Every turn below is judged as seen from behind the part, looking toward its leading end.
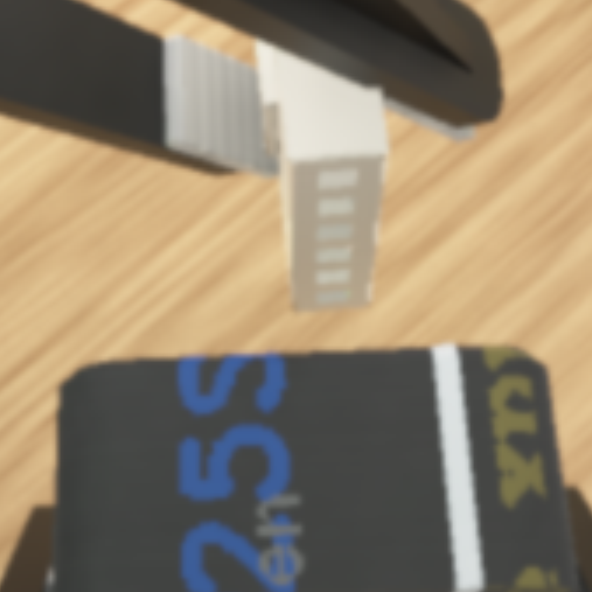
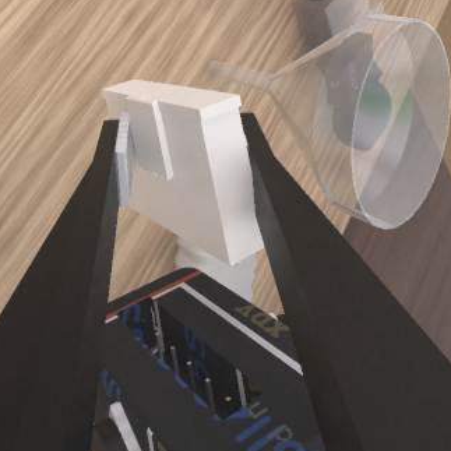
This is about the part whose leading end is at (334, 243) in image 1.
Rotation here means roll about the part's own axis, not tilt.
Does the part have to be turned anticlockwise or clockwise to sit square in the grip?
clockwise
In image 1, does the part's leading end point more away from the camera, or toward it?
toward
